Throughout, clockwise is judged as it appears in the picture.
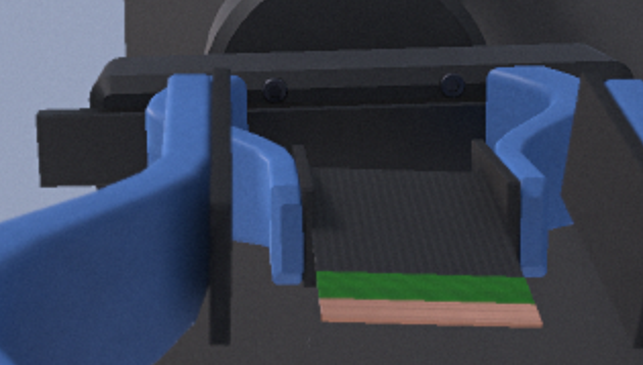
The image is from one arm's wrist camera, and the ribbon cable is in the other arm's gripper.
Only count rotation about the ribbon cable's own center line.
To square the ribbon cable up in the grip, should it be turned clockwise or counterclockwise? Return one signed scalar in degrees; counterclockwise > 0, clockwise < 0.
4
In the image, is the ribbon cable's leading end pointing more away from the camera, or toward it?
toward
